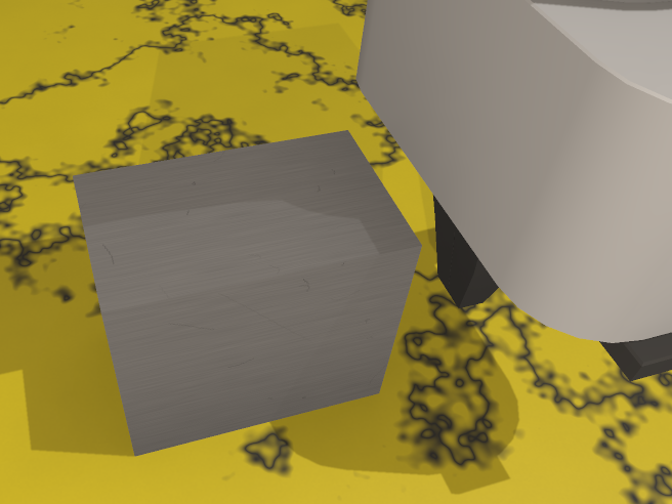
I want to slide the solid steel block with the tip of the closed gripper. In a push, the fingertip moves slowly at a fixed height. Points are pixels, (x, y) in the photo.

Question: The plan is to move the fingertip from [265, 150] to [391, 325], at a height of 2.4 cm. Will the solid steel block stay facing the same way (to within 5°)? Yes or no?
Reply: No
